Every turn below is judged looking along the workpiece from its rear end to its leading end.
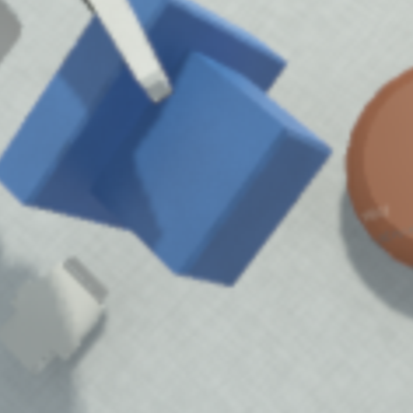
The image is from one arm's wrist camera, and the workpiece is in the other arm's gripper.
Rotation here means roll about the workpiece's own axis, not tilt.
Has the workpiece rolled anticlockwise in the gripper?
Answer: No

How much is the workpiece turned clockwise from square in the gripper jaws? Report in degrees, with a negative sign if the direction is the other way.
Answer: 19
